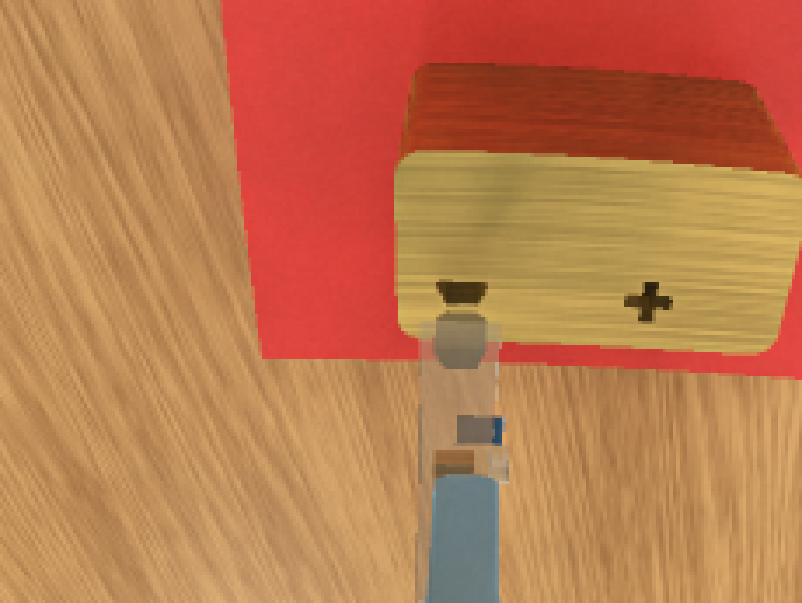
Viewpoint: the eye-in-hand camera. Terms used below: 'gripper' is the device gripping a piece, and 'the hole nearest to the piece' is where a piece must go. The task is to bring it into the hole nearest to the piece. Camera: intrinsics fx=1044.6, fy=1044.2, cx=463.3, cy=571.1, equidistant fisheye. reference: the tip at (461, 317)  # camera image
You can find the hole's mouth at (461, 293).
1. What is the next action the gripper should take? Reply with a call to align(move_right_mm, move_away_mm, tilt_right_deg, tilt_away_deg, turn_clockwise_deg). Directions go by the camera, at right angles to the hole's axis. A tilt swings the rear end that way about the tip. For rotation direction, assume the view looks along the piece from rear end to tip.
align(-0.1, -0.1, 0, 0, 0)
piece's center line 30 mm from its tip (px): (455, 450)
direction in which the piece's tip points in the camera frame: [0.03, -0.75, 0.66]
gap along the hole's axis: 6.3 mm
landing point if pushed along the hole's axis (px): (462, 294)
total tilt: 0.1°
